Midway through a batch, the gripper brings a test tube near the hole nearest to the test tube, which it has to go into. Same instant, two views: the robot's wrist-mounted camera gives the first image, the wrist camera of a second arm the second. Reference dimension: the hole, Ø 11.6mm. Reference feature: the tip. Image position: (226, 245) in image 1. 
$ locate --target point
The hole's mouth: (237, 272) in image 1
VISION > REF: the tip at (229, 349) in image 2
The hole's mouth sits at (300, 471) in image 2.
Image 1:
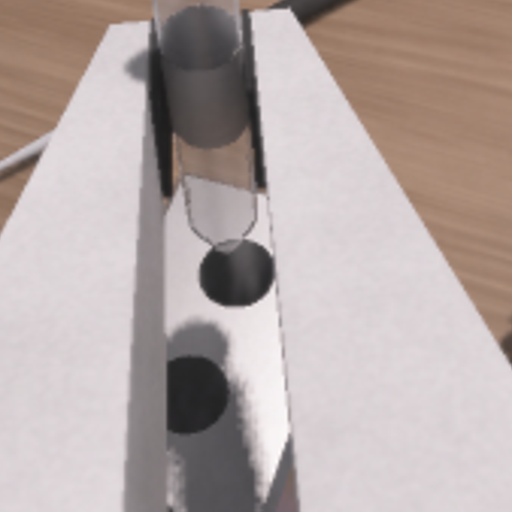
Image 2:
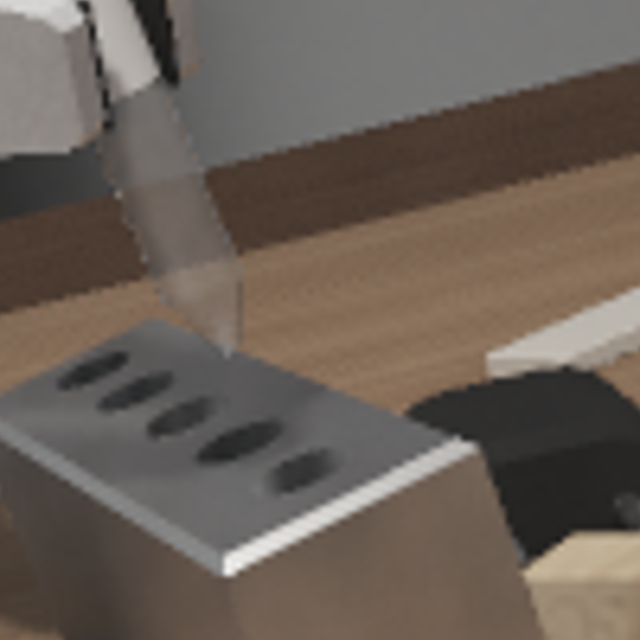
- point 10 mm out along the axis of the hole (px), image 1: (231, 236)
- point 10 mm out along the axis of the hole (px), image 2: (270, 391)
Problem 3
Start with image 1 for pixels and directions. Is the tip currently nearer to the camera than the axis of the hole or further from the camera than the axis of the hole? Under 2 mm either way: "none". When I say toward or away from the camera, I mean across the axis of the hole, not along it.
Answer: nearer
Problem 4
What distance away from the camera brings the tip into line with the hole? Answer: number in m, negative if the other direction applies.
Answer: 0.0046
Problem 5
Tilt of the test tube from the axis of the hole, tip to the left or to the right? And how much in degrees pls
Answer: left, 1°
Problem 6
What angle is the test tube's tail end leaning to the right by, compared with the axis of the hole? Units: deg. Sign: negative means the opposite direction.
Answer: 1
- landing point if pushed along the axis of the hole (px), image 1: (236, 301)
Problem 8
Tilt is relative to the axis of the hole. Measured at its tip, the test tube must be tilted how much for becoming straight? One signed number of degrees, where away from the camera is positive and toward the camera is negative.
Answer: -2°
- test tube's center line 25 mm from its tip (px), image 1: (213, 143)
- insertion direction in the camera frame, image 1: [0.06, 0.70, 0.71]
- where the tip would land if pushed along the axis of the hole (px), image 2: (275, 470)
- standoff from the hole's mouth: 0.0152 m
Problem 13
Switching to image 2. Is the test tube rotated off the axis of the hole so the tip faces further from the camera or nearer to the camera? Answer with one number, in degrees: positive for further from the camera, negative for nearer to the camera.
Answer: -1
